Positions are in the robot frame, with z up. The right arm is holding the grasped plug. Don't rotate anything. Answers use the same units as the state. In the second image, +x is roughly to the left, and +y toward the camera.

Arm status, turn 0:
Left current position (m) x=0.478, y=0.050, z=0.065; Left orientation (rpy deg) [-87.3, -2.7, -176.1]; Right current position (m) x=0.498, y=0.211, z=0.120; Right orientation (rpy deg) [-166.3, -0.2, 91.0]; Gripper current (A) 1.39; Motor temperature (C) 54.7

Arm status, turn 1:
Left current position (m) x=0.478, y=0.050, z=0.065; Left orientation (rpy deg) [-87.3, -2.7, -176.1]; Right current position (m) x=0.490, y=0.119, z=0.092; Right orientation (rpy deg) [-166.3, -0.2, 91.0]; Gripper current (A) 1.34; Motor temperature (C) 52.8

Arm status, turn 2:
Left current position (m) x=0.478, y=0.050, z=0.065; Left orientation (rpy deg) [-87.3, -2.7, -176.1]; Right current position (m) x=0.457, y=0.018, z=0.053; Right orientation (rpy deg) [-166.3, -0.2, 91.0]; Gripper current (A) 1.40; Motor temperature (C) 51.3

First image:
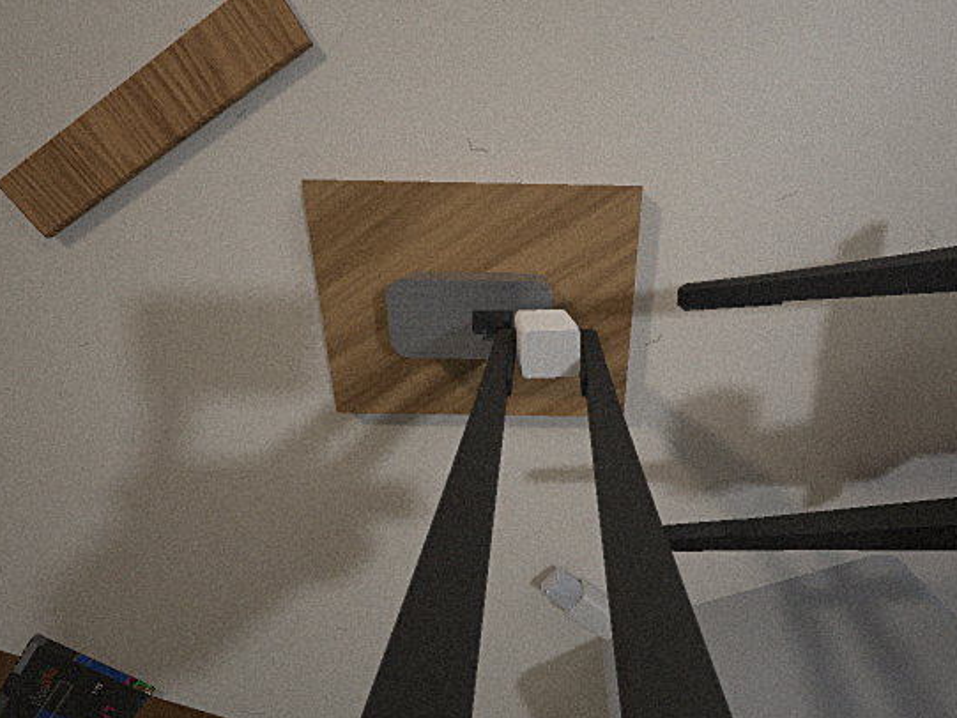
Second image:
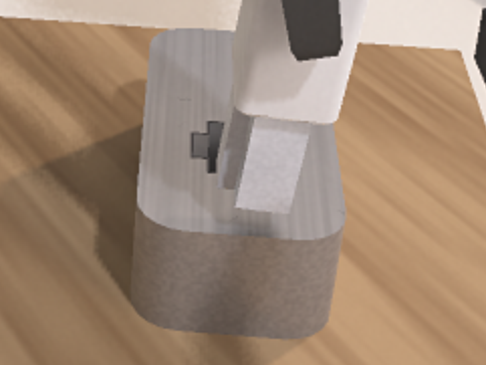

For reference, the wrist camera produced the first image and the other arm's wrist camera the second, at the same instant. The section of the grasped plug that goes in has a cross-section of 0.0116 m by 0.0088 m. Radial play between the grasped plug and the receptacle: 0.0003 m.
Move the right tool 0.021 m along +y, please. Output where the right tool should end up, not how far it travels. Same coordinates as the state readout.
x=0.457, y=0.039, z=0.053

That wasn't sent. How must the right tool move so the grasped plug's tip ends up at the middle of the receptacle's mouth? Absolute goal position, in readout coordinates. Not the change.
x=0.459, y=0.003, z=0.048
